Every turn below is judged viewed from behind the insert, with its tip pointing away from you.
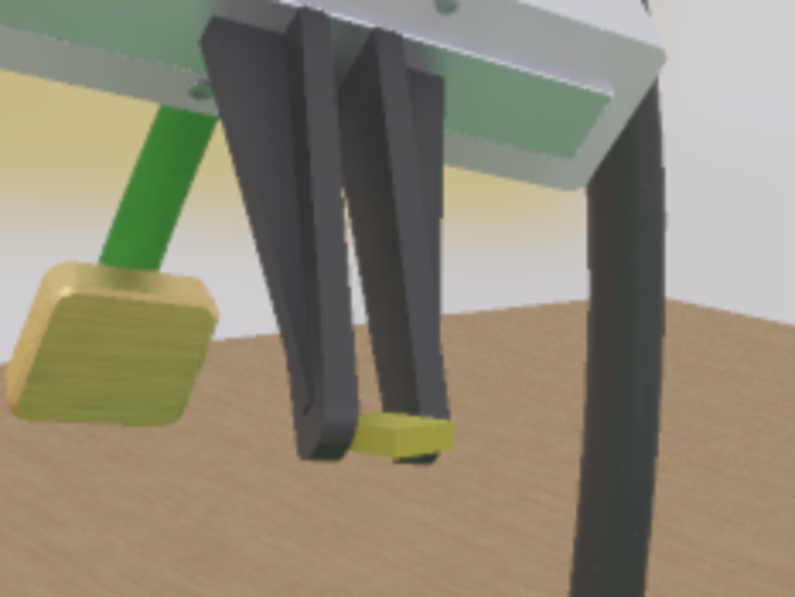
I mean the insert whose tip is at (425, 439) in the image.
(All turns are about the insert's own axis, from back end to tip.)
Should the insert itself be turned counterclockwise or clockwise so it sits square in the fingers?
counterclockwise
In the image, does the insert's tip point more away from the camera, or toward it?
toward
